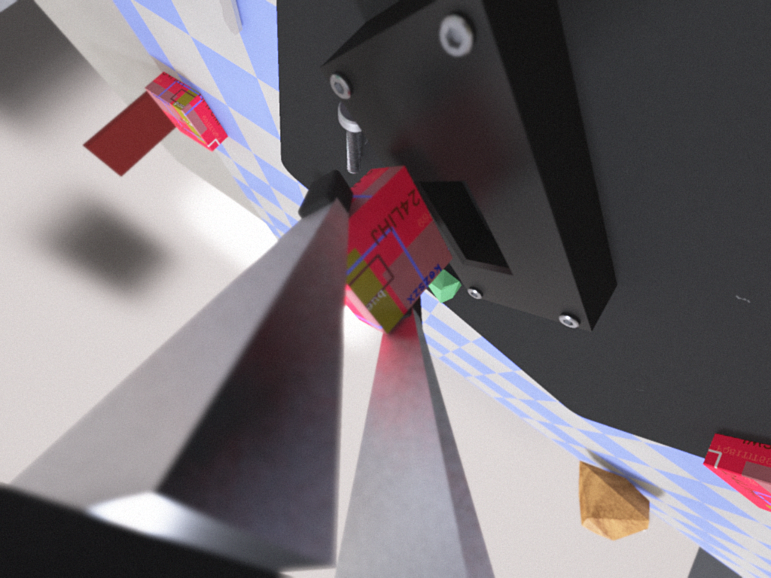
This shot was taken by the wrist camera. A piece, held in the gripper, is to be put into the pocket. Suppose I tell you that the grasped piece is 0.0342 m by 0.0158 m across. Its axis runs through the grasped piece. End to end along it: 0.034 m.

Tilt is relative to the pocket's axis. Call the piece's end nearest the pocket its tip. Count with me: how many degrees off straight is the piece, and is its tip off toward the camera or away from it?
3.4 degrees, away from the camera.
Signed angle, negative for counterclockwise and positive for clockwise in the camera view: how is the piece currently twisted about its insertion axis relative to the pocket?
-1.6°
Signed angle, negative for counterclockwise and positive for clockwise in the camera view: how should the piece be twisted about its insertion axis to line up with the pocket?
1.6°
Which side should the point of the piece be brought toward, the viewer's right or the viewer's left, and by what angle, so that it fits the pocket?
The viewer's left, 5.0°
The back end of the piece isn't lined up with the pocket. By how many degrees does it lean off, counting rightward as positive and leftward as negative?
-5.0°
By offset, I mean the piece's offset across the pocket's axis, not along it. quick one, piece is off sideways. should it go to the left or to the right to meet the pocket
to the right
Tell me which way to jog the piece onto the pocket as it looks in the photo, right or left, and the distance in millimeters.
Right, 15.5 millimeters
